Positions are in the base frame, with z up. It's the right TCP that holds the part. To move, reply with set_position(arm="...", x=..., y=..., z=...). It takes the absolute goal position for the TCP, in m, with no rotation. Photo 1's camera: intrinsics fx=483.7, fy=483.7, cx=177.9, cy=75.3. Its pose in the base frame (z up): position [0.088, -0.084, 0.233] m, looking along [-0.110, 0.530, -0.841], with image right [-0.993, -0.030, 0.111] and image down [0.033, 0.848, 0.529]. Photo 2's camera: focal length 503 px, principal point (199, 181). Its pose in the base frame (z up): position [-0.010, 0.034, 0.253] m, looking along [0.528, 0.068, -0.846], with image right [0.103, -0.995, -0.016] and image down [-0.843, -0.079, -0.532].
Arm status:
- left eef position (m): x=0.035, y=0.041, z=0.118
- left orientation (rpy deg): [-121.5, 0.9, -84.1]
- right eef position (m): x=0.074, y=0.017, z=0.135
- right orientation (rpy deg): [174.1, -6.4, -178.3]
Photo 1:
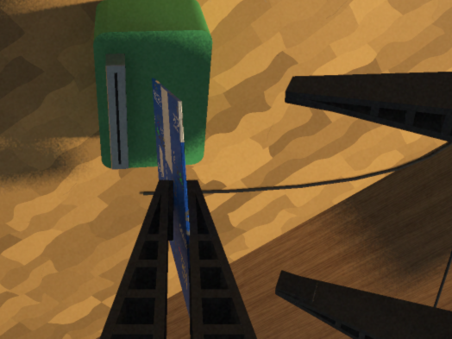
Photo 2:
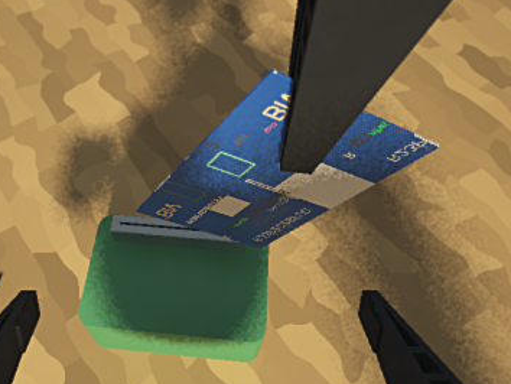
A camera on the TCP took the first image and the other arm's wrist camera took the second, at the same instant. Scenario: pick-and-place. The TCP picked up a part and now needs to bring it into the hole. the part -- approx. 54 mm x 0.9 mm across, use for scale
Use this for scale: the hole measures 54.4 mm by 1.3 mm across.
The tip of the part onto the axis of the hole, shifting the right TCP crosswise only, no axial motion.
set_position(arm="right", x=0.090, y=0.030, z=0.135)
